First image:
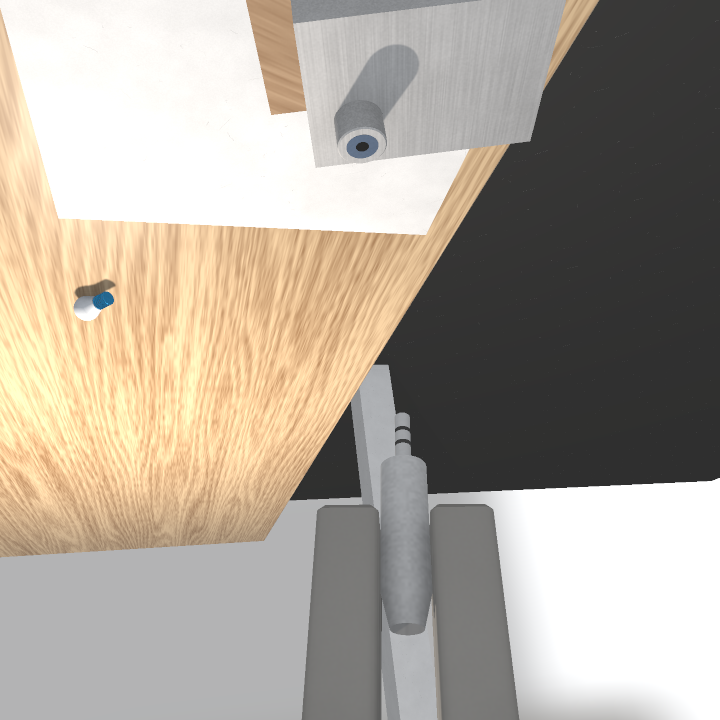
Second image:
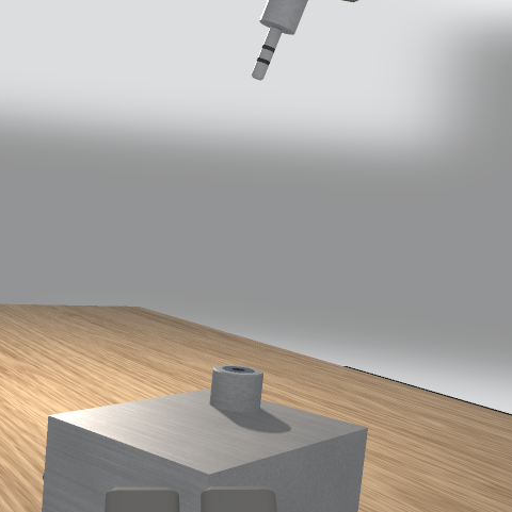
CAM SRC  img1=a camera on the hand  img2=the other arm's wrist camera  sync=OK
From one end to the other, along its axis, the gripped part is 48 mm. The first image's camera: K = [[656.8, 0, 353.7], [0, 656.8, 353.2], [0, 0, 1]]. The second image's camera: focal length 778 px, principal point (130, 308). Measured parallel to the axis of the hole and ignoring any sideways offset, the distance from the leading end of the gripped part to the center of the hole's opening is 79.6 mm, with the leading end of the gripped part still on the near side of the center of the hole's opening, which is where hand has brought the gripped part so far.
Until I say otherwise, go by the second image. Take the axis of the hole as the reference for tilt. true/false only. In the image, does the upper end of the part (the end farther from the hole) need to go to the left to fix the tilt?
true

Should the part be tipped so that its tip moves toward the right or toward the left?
Its tip should move toward the right.

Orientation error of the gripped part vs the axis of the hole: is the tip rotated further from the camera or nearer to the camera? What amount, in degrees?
4 degrees further

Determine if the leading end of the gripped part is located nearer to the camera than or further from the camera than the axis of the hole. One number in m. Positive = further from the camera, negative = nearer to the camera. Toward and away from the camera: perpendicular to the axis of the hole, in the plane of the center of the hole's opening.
+0.0022

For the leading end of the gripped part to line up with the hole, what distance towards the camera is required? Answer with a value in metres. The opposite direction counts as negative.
+0.0022
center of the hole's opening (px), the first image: (362, 146)
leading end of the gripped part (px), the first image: (402, 415)
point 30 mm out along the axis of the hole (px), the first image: (375, 233)
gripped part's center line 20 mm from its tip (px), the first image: (403, 491)
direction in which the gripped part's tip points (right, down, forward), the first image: [0.03, -0.75, 0.66]
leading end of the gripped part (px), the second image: (256, 78)
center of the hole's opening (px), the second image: (238, 369)
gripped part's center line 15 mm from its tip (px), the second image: (278, 23)
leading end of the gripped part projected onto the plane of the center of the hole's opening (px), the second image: (228, 367)
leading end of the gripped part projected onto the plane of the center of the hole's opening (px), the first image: (362, 155)

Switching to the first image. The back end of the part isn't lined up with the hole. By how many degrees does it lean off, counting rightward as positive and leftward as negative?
-6°

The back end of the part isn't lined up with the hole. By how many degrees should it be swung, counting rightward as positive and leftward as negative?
+6°
